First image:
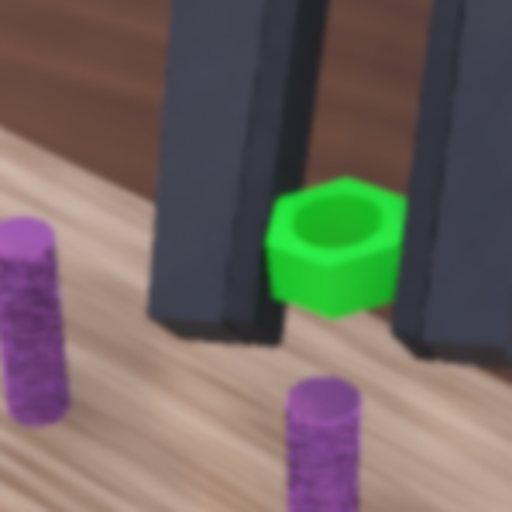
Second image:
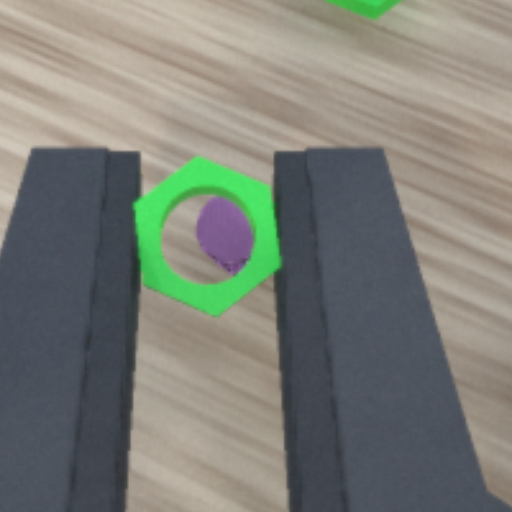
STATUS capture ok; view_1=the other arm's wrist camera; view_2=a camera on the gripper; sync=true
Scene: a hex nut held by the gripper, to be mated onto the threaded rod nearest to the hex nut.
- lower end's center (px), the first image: (343, 277)
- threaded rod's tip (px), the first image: (323, 398)
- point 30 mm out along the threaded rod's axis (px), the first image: (327, 66)
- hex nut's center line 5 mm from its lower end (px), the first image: (337, 222)
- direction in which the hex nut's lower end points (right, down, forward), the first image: [0.12, 0.76, 0.64]
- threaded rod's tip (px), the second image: (230, 227)
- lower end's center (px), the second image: (207, 240)
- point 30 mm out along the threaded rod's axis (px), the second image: (186, 172)
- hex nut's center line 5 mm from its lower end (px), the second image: (207, 234)
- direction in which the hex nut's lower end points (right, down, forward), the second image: [0.00, 0.29, 0.96]
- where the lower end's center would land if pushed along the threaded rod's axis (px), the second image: (220, 253)
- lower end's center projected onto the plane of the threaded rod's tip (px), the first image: (341, 383)
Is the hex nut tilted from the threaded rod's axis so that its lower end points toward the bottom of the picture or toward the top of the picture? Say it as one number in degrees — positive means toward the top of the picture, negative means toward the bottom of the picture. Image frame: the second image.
0
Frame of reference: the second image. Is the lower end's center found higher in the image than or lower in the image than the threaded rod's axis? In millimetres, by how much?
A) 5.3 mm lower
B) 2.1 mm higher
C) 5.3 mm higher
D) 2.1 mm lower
D
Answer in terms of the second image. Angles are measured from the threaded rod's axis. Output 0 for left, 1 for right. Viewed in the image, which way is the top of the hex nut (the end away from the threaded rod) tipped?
1
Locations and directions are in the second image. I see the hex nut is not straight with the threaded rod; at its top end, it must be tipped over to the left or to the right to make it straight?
It must be tipped to the left.
